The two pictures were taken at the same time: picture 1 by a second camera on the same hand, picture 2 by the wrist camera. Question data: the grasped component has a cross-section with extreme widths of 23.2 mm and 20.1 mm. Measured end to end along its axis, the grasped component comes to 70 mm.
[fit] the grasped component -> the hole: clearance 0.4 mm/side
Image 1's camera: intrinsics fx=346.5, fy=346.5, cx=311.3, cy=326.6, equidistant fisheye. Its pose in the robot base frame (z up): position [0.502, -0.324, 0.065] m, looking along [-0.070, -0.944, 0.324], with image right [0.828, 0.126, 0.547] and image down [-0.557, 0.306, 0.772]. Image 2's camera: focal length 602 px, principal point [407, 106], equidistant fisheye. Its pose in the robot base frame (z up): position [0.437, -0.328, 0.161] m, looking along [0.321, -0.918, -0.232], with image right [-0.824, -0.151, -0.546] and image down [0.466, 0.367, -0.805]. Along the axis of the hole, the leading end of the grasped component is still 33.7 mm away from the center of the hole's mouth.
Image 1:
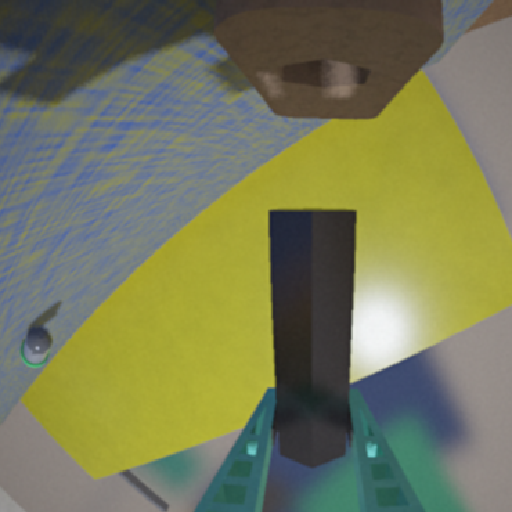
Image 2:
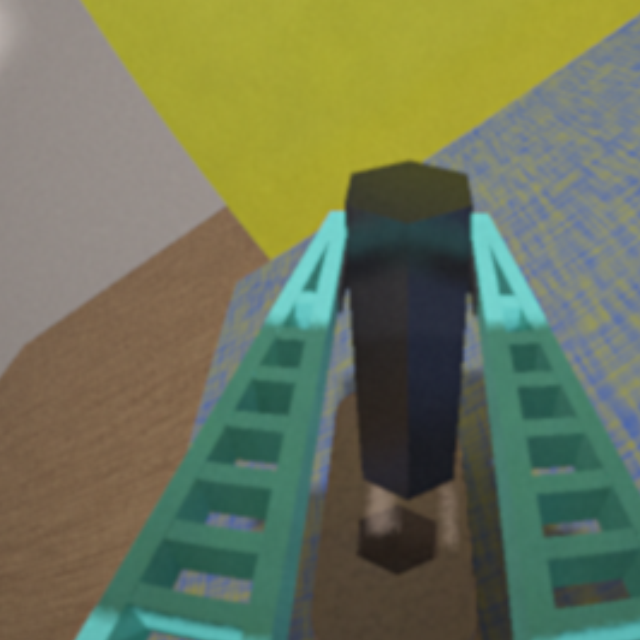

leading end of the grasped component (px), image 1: [312, 208]
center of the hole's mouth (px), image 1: [323, 75]
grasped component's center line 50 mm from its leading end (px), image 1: [312, 390]
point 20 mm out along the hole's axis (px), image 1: [321, 153]
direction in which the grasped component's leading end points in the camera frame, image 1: [0.00, -0.93, -0.36]
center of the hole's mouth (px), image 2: [397, 538]
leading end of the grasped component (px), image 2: [408, 460]
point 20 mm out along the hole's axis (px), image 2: [399, 496]
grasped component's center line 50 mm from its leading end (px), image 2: [408, 288]
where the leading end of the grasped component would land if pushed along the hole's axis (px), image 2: [404, 538]
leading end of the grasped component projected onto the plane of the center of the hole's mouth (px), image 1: [316, 75]
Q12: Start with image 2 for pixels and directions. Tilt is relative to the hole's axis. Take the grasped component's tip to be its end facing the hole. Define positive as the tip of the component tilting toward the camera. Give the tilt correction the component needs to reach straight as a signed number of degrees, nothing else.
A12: 3
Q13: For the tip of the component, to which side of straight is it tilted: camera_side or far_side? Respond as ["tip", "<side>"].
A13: ["tip", "far_side"]
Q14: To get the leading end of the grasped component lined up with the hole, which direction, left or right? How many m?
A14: left, 0.002 m
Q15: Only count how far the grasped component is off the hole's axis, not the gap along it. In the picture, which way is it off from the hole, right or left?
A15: right
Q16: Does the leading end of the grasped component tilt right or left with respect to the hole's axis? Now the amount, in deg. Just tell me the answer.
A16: right, 1°
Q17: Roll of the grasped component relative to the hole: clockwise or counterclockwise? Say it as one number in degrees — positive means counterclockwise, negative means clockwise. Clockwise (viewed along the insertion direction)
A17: -1
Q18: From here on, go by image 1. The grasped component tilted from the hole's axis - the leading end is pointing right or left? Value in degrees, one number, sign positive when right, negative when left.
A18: -1
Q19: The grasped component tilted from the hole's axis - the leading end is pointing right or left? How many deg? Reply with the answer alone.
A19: left, 1°
